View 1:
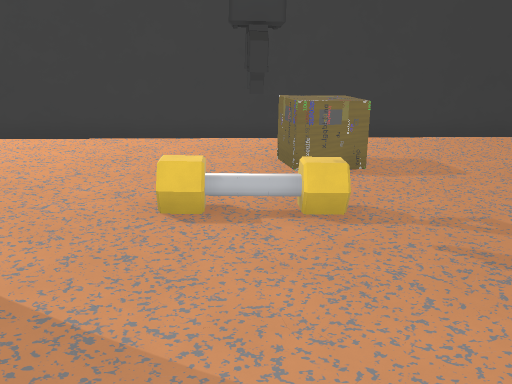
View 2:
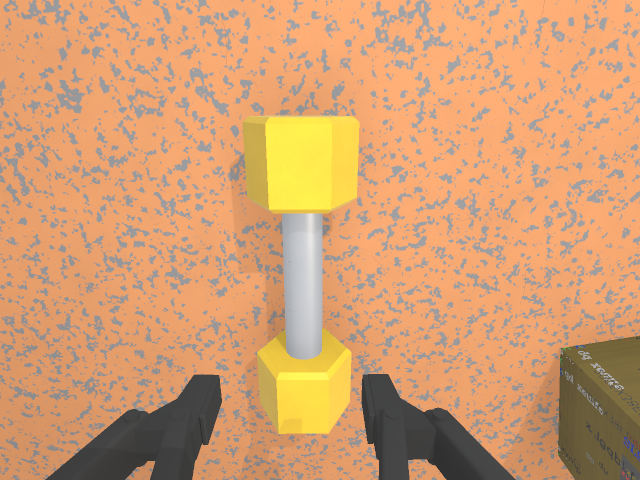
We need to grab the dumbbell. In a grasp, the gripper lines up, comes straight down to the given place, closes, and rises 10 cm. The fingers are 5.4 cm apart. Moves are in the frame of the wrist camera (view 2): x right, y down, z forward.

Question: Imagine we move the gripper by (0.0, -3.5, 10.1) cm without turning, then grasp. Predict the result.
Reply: It's held firmly, and lifts cleanly.

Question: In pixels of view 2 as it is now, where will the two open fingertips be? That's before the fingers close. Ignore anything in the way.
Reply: (262, 274) and (345, 274)

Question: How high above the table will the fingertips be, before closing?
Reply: 1.8 cm

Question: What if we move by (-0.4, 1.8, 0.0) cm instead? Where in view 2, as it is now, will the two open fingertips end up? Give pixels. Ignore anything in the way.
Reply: (209, 434) and (350, 433)

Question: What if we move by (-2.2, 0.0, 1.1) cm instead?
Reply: (174, 377) and (305, 377)

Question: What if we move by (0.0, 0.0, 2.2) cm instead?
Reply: (234, 368) and (356, 368)

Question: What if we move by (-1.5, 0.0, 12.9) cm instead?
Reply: (246, 318) and (321, 318)
